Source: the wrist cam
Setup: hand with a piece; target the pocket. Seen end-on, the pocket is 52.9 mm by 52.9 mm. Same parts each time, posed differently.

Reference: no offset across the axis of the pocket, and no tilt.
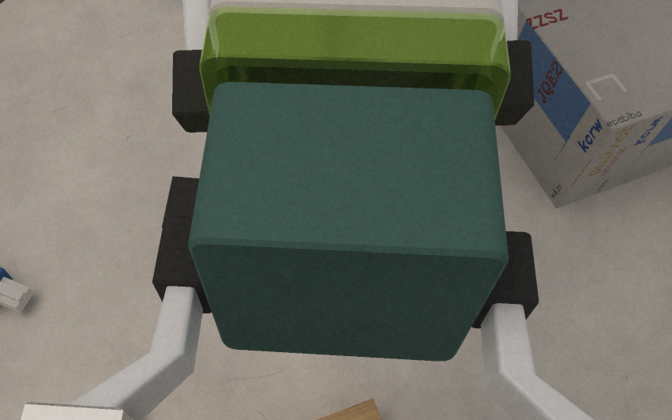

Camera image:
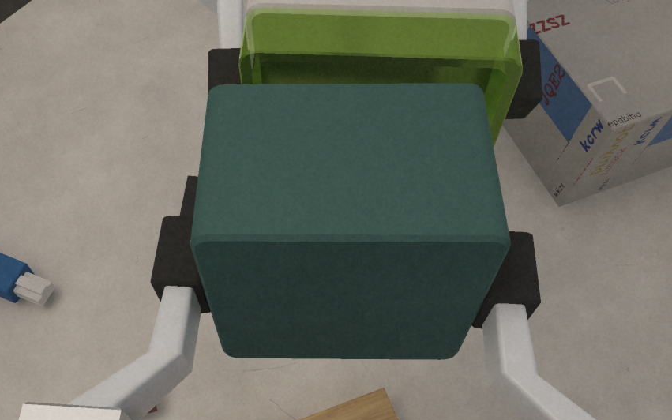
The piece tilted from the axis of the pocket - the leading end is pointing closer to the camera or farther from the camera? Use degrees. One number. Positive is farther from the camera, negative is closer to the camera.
2

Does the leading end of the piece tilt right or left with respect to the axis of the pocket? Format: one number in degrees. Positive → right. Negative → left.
-3

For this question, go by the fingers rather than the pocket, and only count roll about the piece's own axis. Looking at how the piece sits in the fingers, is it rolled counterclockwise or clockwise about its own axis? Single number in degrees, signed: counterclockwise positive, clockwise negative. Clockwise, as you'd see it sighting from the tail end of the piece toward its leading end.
0

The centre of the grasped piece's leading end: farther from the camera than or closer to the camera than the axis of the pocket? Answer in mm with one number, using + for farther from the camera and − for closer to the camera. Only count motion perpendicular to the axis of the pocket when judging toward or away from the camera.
-8.0

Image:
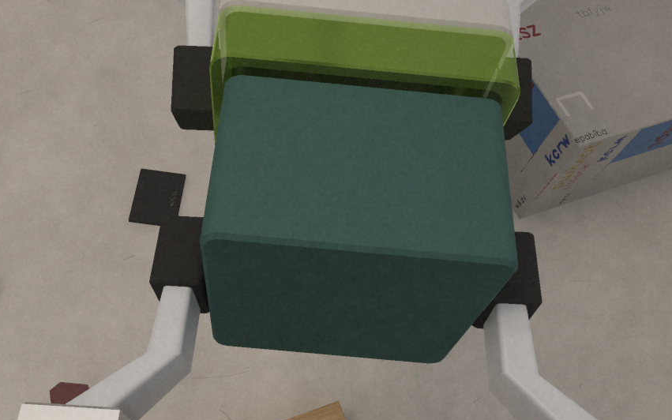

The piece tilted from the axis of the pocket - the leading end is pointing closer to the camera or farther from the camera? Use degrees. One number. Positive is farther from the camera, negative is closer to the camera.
0

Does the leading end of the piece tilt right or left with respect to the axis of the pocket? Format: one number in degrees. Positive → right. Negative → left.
0

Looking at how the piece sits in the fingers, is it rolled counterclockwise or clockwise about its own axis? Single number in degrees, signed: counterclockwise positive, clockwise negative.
-5

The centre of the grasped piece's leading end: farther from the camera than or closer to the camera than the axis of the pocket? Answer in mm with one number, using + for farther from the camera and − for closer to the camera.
-0.2

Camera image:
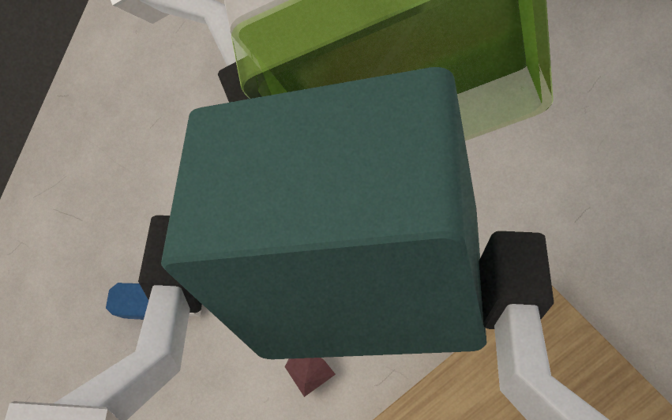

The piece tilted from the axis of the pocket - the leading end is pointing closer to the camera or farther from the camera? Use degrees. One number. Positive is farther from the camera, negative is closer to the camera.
11

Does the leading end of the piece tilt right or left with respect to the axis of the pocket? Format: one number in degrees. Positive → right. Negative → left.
13

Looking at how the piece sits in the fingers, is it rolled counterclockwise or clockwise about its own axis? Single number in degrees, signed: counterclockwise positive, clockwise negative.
17

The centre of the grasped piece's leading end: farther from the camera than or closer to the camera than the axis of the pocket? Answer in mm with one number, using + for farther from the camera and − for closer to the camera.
1.9

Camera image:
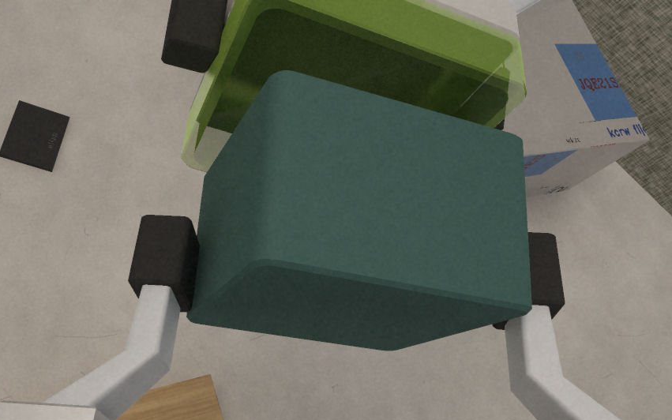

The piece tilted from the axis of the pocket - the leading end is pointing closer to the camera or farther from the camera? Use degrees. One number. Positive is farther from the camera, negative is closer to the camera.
-9

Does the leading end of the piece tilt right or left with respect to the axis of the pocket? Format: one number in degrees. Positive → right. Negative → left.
0

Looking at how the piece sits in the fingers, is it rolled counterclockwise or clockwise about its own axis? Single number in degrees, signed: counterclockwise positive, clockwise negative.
-24

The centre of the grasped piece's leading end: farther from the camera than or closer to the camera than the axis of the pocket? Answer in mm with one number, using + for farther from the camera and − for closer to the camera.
1.0

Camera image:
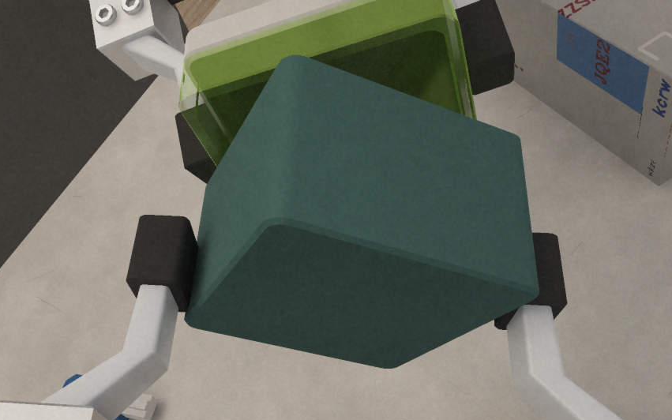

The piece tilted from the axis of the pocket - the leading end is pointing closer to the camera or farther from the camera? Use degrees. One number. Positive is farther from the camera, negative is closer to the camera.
-8

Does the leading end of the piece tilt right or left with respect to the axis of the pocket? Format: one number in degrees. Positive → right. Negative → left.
7

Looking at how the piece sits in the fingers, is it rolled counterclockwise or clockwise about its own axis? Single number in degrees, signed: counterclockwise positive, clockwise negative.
-25

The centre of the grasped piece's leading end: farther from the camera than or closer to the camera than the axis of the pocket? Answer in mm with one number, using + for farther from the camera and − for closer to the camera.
-2.4
